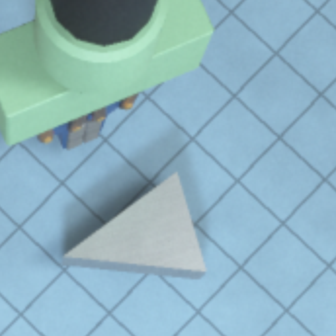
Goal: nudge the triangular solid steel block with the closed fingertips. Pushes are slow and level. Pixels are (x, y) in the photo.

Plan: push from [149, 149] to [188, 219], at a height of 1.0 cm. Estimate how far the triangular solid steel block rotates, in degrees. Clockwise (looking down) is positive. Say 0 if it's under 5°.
39
